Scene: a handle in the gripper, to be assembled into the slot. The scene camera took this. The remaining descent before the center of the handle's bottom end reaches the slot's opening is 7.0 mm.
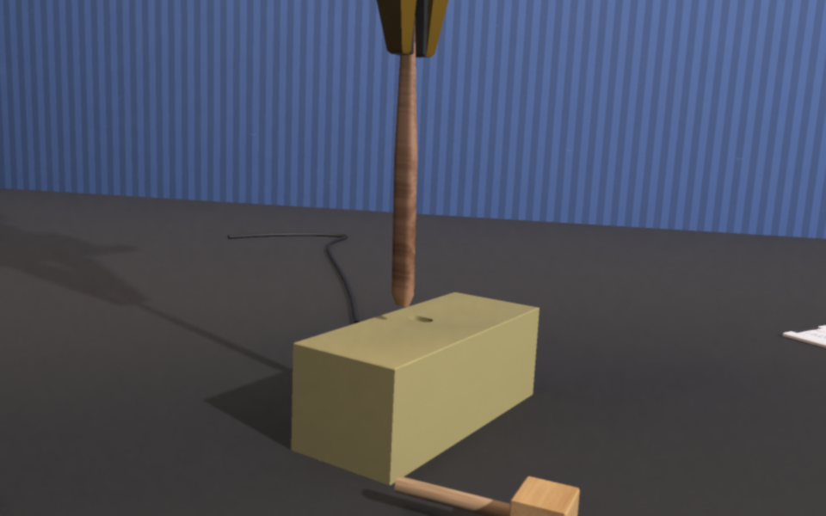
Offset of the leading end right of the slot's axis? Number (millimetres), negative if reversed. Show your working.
Leading end at [402, 305], slot at [420, 318]
Gap along the axis ≈ 7.0 mm
Pushed straight in, it lands at [401, 324]
Its miss has a component of 18.9 px left
Scale that way ≈ 2.79 px/mm
Offset = 18.9 / 2.79 = 6.8 mm
Final answer: -6.8
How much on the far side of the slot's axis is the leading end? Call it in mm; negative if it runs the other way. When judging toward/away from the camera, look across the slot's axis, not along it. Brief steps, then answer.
Leading end at [402, 305], slot at [420, 318]
Gap along the axis ≈ 7.0 mm
Pushed straight in, it lands at [401, 324]
Its miss has a component of 6.6 px towards the camera
Scale that way ≈ 0.72 px/mm
Offset = 6.6 / 0.72 = 9.2 mm
Final answer: -9.2
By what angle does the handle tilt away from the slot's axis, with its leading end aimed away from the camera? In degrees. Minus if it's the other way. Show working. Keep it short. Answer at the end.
If it were straight, the handle would be seen about 76° from end-on
It's seen about 75° from end-on
Its upper end leans 76 - 75 = 1° towards the camera, so its leading end points away from the camera
Final answer: 1
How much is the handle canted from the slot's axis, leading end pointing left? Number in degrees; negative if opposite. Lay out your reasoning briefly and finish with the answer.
Leading end at [402, 305]
50 mm back along its center line: [405, 162]
If it were straight, that would be at [408, 161]
The difference has a component of 3.3 px left
At about 2.96 px/mm, that's 3.3 / 2.96 = 1.1 mm
Its upper end leans asin(1.1 / 50) = 1° that way, so its leading end points right
Final answer: -1
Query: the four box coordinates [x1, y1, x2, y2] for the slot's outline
[408, 316, 433, 322]
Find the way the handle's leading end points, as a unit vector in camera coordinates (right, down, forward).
[-0.02, 0.98, 0.21]
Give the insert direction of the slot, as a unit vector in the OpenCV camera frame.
[-0.05, 0.98, 0.18]
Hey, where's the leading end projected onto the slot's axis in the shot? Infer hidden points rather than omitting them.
[421, 300]
